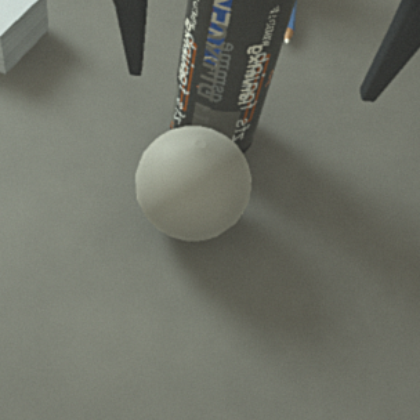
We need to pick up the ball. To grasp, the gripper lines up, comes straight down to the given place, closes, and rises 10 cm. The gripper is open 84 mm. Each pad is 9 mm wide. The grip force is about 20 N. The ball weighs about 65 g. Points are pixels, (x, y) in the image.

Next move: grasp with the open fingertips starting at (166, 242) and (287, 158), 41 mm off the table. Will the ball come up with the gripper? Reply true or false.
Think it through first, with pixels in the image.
Way in: clear.
The fingers overlap it by 10 mm from their tips.
They meet a corner or a slope.
That's too steep for friction to hold.
Answer: false
